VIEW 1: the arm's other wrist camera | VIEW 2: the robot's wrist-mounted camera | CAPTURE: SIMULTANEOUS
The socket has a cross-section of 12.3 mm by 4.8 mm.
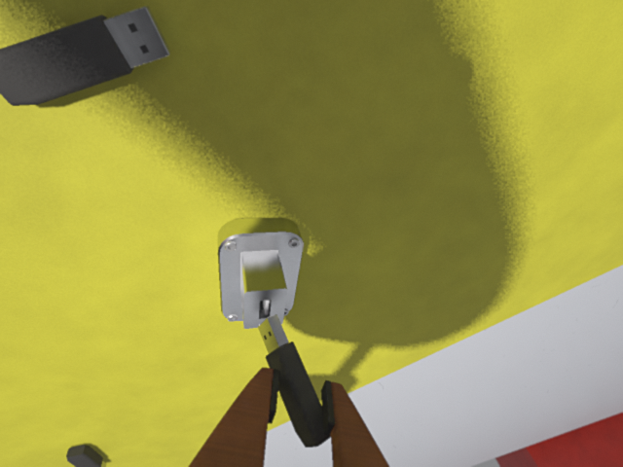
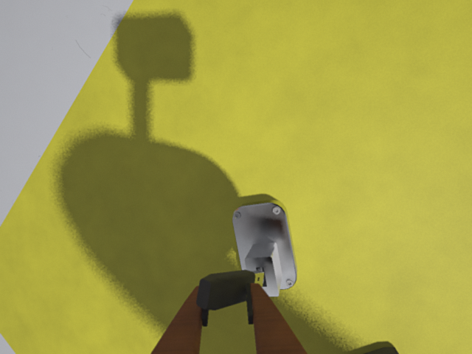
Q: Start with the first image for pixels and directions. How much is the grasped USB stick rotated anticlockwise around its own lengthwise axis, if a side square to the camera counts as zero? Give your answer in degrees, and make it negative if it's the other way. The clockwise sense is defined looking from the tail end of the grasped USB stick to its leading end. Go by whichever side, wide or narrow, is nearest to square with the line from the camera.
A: -25
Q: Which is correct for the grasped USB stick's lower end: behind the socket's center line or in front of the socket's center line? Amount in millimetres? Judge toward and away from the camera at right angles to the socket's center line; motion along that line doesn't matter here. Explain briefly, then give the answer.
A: The first image: leading end at (266, 320), socket at (264, 309)
The second image: leading end at (259, 281), socket at (261, 277)
Let g be the gap along the axis, d the offset away from the first image's camera, and s the offset to the right in the first image
s ≈ 0.1 mm
In the first image it looks 4.3 mm out along the axis: 0.81 g + 0.59 d = 4.3
In the second image it looks 2.8 mm out along the axis: 0.51 g - 0.69 d + 0.51 s = 2.8
Solving: g = 5.3 mm, d = 0.0 mm
Final answer: 0.0 mm
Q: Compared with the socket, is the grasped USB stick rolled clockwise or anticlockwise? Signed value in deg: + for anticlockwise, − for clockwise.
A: -12
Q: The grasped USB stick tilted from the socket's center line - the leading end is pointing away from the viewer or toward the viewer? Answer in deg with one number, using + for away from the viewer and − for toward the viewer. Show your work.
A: If it were straight, the grasped USB stick would be seen about 55° from end-on
It's seen about 81° from end-on
Its tail end leans 81 - 55 = 26° away from the viewer, so its leading end points toward the viewer
Final answer: -26
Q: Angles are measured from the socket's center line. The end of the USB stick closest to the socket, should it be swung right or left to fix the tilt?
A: It should be swung right.
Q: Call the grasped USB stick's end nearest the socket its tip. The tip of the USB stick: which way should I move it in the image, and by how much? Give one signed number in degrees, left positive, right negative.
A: -14°
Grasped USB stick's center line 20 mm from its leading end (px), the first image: (287, 368)
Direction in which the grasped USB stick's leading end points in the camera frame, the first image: [-0.44, -0.84, 0.33]
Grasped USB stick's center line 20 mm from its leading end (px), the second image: (239, 286)
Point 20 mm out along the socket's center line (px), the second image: (254, 296)
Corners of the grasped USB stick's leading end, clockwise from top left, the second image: (257, 270), (264, 272), (261, 294), (255, 291)
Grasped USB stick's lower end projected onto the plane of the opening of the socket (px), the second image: (261, 277)
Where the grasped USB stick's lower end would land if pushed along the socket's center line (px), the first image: (265, 309)
